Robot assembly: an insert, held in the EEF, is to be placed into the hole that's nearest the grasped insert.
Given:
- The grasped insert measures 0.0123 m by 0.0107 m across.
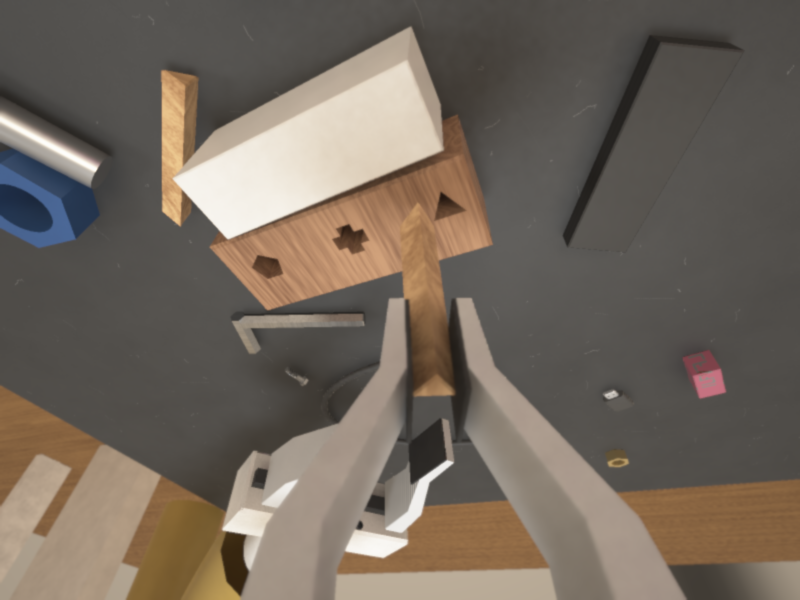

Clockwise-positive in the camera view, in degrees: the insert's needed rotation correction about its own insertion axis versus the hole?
-23.3°
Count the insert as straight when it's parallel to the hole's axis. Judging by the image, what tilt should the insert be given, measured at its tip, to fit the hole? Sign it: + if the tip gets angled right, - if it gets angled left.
4.4°
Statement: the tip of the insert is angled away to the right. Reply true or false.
false
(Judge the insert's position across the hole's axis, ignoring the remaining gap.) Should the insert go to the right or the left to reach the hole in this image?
The right
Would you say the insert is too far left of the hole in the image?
Yes
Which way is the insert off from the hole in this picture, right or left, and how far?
Left, 11 mm
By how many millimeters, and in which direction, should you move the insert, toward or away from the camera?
2 mm away from the camera
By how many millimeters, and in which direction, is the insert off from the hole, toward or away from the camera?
2 mm toward the camera
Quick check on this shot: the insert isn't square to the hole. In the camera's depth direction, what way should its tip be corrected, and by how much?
Away from the camera, 5.9°
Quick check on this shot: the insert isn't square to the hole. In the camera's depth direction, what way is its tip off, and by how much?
Toward the camera, 5.9°
